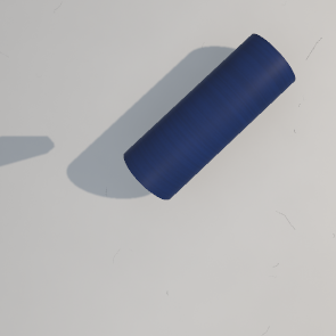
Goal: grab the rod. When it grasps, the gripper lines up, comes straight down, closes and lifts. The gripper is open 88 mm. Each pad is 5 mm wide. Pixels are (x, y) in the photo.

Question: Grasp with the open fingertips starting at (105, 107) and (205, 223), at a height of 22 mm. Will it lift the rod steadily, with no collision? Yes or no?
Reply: Yes
